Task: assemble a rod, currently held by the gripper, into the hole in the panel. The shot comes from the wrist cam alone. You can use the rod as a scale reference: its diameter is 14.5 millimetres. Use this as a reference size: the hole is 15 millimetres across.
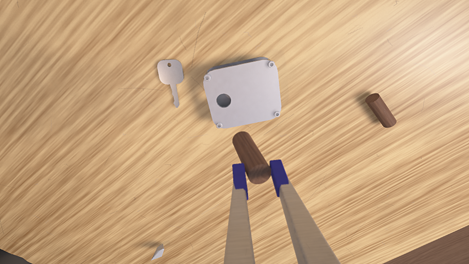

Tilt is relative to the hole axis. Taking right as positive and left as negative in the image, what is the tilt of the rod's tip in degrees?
-10°
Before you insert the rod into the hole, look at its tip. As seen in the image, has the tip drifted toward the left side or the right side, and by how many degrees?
The left side, 10 degrees
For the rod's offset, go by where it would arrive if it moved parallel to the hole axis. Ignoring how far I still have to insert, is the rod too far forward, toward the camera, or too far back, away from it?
It's too far back.
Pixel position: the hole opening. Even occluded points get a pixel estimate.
(223, 100)
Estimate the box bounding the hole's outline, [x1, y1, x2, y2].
[216, 93, 231, 107]
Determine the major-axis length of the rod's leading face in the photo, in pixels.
19
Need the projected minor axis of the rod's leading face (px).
16
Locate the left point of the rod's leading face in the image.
(232, 141)
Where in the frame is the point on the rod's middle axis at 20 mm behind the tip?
(249, 153)
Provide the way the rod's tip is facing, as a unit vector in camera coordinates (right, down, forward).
[-0.22, -0.44, 0.87]
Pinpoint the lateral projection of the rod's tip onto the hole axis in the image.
(224, 132)
